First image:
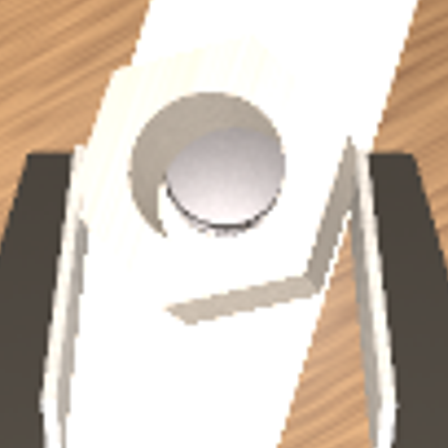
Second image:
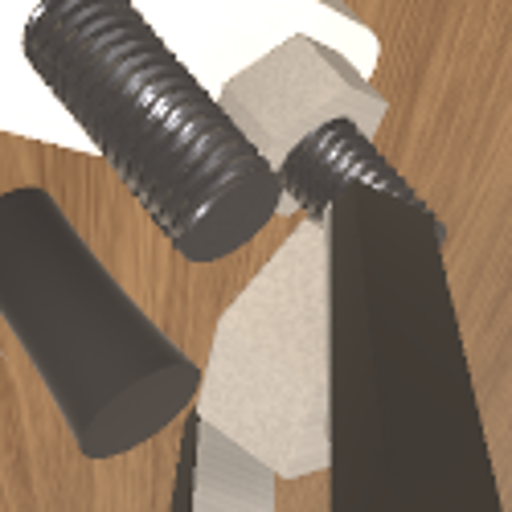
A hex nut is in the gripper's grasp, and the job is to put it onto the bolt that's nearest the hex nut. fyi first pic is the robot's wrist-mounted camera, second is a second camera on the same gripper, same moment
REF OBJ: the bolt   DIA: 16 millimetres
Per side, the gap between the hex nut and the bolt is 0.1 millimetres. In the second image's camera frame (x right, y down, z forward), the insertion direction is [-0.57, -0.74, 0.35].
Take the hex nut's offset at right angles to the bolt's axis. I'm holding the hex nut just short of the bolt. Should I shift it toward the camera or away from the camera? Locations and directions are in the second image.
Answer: I should shift it away from the camera.
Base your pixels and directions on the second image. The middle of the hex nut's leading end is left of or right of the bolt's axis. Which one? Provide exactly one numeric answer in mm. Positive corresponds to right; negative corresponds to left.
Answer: -3.4
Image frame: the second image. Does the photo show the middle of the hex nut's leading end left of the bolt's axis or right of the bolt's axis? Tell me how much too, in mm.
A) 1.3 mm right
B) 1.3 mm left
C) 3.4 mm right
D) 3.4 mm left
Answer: D
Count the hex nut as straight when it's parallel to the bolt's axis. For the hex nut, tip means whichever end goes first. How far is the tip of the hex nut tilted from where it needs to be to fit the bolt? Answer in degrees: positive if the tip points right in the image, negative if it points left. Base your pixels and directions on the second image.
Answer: -15°
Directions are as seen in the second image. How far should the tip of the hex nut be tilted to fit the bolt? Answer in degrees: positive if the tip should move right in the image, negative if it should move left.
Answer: +15°
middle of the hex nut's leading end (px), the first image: (231,199)
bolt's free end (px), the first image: (225,164)
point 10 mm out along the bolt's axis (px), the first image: (225,157)
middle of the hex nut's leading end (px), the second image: (274,315)
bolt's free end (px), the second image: (234,220)
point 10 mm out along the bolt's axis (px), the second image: (281,278)
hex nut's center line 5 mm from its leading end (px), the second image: (308,339)
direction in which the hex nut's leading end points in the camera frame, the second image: [-0.76, -0.55, 0.34]
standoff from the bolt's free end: 14.6 mm
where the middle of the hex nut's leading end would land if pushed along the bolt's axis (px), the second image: (204,228)
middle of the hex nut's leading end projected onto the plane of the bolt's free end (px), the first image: (230,205)
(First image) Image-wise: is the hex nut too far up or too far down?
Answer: Too far down
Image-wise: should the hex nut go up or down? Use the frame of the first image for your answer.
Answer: Up
